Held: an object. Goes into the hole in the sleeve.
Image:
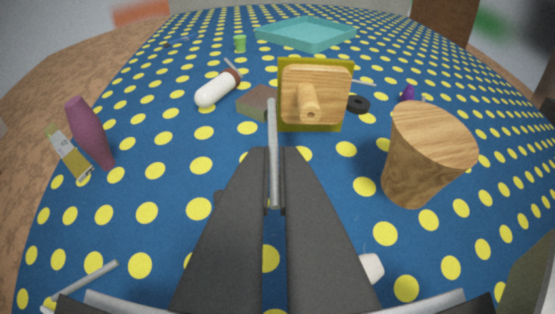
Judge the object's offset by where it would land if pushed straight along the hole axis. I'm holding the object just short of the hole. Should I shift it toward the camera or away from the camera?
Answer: I should shift it away from the camera.
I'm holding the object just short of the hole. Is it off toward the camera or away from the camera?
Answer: It's off toward the camera.
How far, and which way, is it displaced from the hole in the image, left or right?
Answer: 21.0 mm left
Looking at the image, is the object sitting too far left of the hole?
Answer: Yes
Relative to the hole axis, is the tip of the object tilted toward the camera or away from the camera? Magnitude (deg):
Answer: Toward, 8°
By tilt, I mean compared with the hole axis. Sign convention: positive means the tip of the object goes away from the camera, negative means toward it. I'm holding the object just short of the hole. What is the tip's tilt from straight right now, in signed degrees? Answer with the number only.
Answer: -8
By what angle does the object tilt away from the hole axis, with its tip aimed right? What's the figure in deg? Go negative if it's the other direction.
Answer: 0
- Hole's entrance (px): [310, 115]
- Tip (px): [271, 100]
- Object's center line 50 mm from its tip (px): [274, 180]
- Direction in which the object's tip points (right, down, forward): [-0.04, -0.81, 0.58]
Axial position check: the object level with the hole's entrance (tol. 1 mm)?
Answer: Yes
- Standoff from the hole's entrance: 0.4 mm
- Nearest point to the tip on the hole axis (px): [310, 115]
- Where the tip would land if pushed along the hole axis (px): [271, 100]
